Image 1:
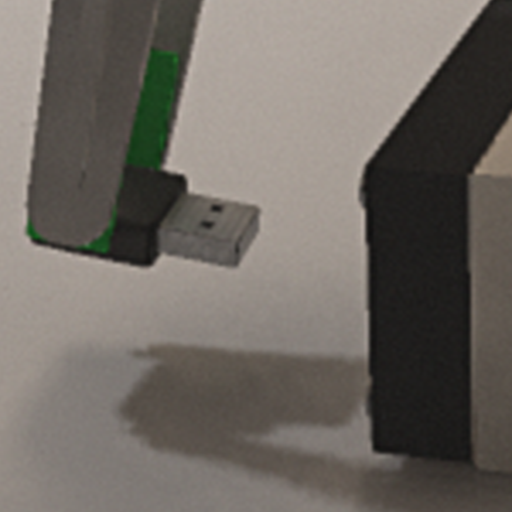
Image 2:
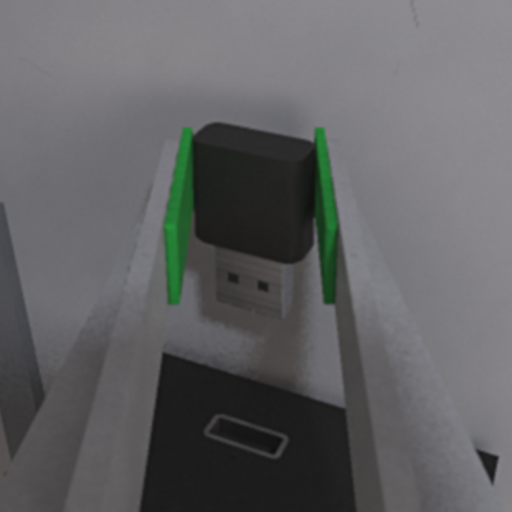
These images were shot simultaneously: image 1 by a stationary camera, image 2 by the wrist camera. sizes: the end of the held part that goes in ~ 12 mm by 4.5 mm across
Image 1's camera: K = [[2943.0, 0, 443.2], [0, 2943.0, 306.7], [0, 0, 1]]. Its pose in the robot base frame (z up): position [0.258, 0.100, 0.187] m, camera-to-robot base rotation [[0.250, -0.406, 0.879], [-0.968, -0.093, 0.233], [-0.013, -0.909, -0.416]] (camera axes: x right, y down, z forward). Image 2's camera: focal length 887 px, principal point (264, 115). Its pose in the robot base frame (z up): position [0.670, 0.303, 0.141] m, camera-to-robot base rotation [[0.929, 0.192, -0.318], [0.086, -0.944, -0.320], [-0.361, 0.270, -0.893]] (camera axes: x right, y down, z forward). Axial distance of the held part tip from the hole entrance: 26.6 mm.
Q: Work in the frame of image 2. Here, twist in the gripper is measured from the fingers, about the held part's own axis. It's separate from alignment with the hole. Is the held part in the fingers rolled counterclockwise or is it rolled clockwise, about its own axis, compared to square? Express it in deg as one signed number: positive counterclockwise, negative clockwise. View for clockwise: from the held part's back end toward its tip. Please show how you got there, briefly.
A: Across its tip, its midline runs from (221, 294) to (287, 313)
Square in the fingers, that would run from (217, 303) to (290, 303)
So it's rolled about 25° clockwise
Answer: -25

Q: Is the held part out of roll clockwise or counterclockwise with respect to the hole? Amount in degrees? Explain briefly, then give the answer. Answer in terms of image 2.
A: Across its tip, its midline runs from (221, 294) to (287, 313)
Matched to the hole, that would run from (220, 295) to (288, 311)
So it's rolled about 3° clockwise
Answer: clockwise, 3°

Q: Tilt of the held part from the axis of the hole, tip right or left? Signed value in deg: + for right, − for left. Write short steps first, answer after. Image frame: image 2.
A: Tip at (254, 303)
20 mm back along its center line: (253, 197)
If it were straight, that would be at (264, 191)
The difference has a component of 10.3 px left
At about 6.42 px/mm, that's 10.3 / 6.42 = 1.6 mm
Its back end leans asin(1.6 / 20) = 5° that way, so its tip points right
Answer: +5

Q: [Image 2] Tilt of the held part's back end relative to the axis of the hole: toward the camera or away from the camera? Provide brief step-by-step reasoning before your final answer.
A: If it were straight, the held part would be seen about 59° from end-on
It's seen about 53° from end-on
Its back end leans 59 - 53 = 6° toward the camera, so its tip points away from the camera
Answer: toward
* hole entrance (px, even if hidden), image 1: (428, 257)
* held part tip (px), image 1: (248, 237)
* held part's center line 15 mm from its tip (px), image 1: (149, 217)
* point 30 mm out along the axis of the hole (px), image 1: (227, 239)
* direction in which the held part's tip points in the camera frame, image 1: [0.97, 0.20, -0.14]
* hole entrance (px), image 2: (246, 435)
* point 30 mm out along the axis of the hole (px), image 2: (260, 283)
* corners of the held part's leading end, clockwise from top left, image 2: (227, 286), (293, 305), (282, 321), (215, 301)
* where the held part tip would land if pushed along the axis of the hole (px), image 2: (241, 437)
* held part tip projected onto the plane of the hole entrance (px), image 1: (427, 254)
